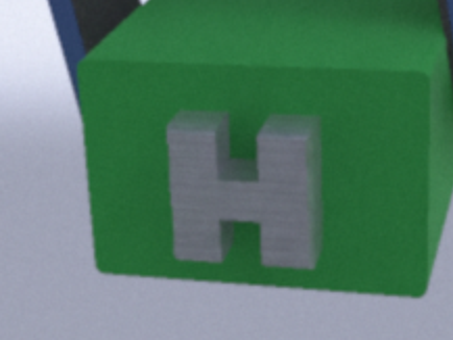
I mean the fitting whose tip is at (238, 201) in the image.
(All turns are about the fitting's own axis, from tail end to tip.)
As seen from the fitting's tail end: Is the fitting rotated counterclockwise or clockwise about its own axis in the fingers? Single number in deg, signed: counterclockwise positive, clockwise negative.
10

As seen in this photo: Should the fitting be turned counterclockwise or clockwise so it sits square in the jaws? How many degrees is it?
Counterclockwise, 10°

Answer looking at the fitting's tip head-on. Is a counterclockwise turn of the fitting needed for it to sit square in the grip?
Yes

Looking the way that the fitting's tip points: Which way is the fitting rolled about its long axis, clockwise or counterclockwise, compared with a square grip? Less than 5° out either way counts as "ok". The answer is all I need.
Counterclockwise
